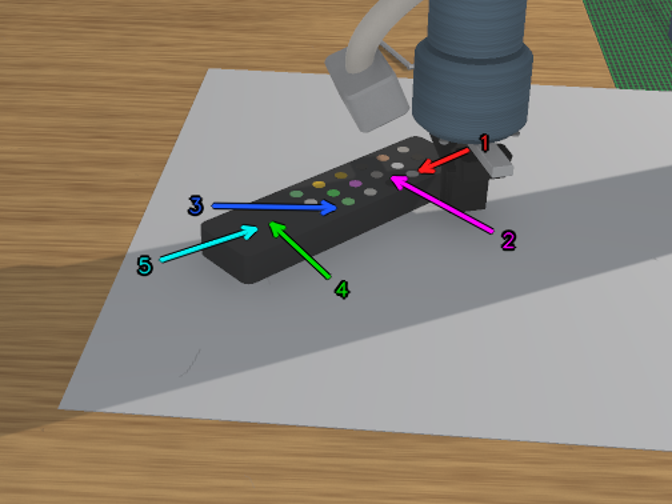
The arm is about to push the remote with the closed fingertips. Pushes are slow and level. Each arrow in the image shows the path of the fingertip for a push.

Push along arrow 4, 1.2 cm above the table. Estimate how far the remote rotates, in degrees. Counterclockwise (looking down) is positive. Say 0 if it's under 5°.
-20
